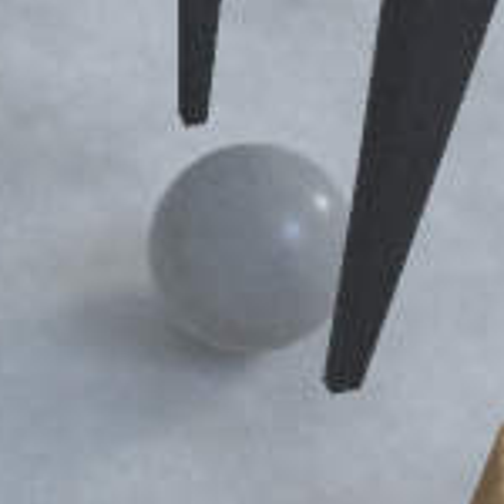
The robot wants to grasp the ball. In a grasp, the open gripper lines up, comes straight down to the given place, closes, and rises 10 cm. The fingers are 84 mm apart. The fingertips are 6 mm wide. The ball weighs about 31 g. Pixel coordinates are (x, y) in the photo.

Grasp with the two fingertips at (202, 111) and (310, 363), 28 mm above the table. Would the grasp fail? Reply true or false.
false
